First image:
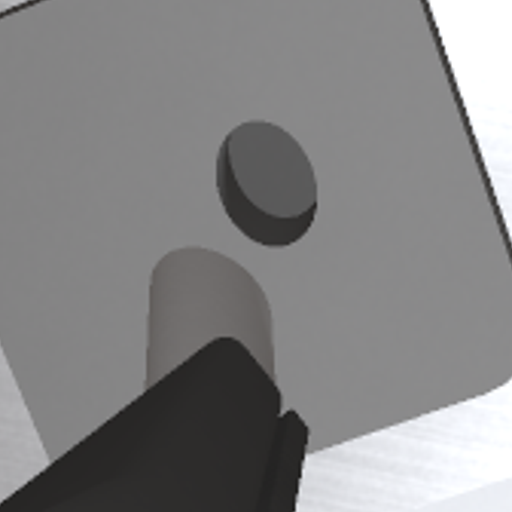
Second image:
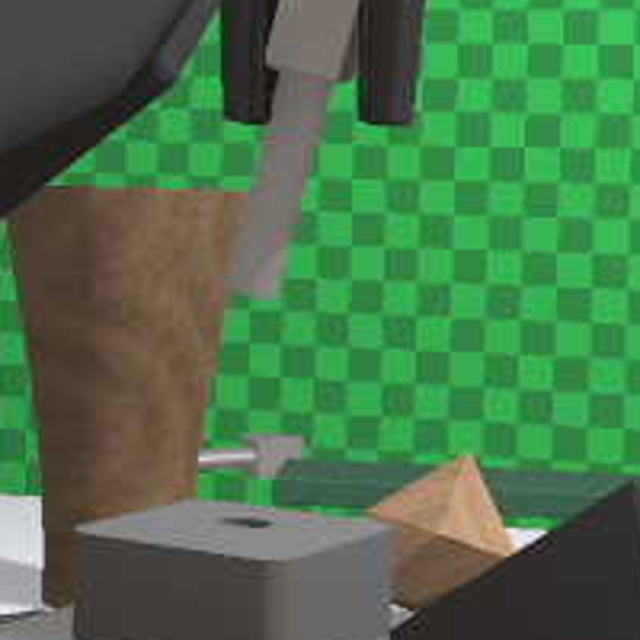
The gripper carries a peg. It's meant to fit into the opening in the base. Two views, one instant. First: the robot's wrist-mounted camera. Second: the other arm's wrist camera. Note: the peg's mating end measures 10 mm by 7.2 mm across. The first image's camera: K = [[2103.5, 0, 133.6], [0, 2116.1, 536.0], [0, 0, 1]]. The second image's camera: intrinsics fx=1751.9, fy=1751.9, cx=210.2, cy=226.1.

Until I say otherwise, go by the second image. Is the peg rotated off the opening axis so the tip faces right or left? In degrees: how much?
13 degrees left
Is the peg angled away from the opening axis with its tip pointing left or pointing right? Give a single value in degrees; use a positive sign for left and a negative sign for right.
+13
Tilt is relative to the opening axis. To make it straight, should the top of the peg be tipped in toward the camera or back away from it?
It should be tipped 9 degrees back away from the camera.
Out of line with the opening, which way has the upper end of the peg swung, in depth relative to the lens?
Toward the lens
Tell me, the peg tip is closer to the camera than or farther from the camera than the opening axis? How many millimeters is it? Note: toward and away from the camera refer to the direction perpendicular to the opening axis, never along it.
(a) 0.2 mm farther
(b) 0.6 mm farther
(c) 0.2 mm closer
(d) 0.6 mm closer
d
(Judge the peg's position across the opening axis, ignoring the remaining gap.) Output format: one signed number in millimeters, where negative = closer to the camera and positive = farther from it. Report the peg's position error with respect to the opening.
-0.6
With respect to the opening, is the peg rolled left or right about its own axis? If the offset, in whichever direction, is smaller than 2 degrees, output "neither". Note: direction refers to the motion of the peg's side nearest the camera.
right
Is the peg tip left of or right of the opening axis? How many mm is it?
0.4 mm left
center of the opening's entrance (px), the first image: (266, 184)
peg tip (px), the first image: (211, 303)
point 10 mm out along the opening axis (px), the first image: (257, 206)
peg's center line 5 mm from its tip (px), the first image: (211, 339)
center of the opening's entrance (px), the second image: (244, 522)
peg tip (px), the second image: (248, 293)
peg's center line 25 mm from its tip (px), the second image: (283, 165)
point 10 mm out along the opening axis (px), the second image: (246, 469)
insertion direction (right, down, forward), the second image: [-0.02, 1.00, 0.01]
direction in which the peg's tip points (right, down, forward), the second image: [-0.25, 0.95, 0.16]
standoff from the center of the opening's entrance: 43.3 mm
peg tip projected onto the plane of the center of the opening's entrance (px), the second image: (242, 523)
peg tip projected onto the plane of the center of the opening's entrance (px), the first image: (258, 187)
